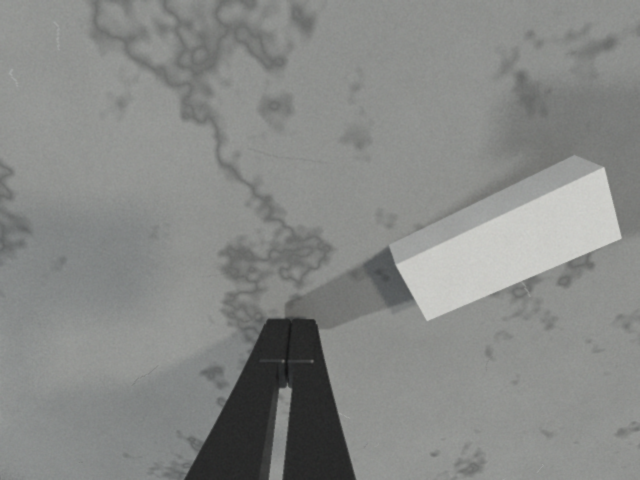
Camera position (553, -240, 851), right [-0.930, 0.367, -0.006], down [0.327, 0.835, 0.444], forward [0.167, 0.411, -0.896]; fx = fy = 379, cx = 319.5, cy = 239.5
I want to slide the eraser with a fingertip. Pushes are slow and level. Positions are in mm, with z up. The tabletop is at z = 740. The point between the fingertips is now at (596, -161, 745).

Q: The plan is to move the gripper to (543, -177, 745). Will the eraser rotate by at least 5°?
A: Yes.
